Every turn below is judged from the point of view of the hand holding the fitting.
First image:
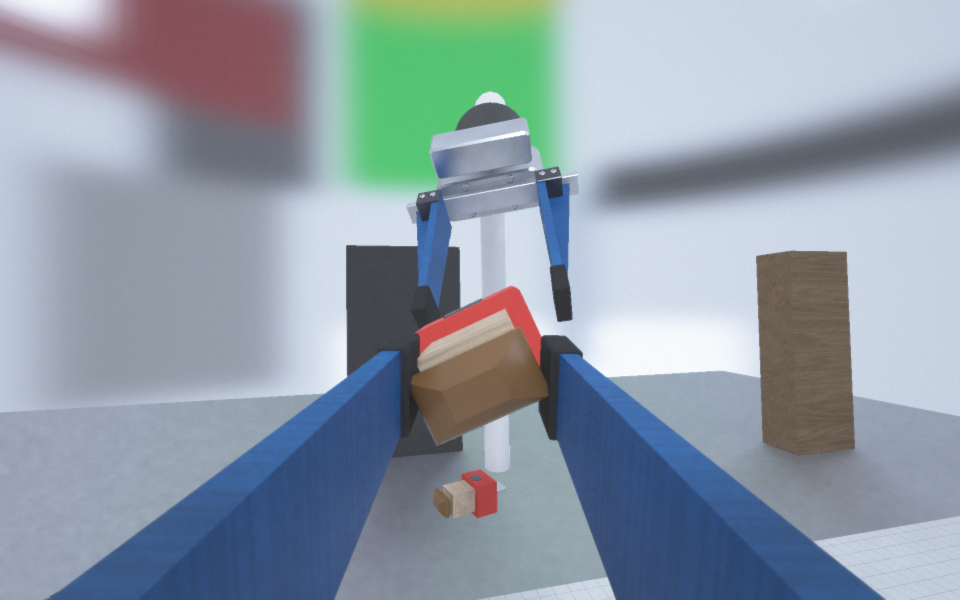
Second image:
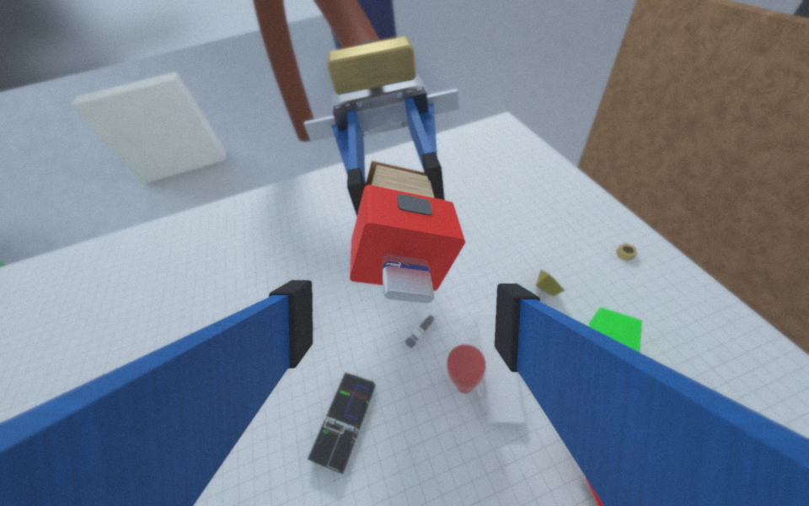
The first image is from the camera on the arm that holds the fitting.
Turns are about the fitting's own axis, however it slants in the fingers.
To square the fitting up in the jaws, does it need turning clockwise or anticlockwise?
clockwise
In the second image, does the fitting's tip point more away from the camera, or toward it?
toward
